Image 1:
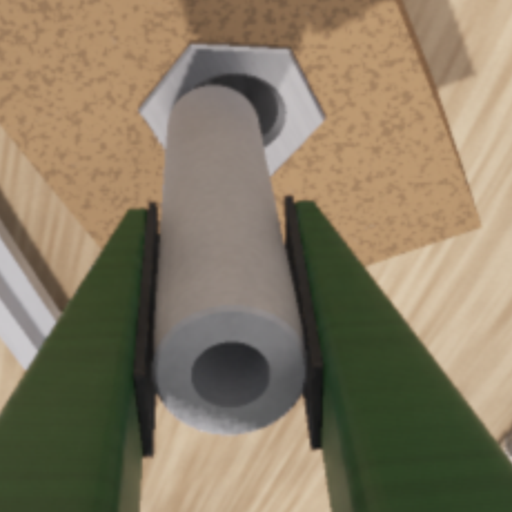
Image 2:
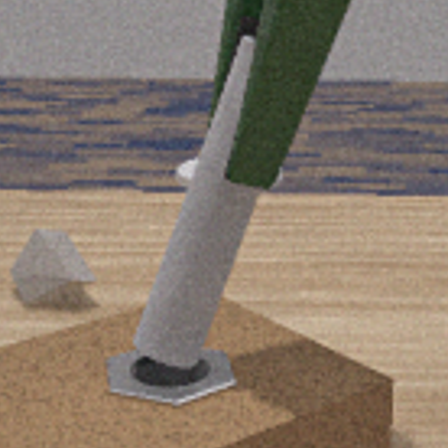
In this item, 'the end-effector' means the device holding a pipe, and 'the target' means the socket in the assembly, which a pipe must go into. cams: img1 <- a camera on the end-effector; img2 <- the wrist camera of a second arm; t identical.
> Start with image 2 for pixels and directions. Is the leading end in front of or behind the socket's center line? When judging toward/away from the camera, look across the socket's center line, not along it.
behind
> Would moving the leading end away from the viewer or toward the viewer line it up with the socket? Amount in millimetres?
toward, 3 mm
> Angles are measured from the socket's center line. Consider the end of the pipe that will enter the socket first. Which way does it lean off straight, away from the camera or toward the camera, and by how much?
Toward the camera, 4°
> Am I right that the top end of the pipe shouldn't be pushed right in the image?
Yes
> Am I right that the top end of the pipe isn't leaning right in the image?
No
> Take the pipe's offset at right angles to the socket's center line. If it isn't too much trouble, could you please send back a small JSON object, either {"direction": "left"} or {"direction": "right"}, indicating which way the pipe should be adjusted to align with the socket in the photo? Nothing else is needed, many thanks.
{"direction": "right"}
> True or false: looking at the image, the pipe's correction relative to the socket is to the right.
True
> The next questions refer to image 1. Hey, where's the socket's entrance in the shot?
(232, 116)
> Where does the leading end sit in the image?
(212, 129)
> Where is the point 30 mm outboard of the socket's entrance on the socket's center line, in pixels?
(243, 277)
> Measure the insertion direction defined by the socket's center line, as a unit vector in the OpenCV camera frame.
[-0.05, -0.72, 0.69]
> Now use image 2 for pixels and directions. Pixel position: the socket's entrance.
(170, 369)
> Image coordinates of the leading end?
(165, 351)
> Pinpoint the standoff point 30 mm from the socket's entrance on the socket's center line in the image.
(168, 213)
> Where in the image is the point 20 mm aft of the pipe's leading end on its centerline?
(201, 252)
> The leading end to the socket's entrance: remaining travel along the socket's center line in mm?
2 mm
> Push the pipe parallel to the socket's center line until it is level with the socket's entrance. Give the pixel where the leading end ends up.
(165, 362)
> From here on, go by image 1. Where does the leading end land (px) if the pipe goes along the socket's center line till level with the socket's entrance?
(212, 118)
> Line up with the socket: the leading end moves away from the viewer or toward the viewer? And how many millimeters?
0 mm
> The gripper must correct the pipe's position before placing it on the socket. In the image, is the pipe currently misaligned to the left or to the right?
To the left
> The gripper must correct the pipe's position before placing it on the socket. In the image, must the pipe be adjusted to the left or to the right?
To the right
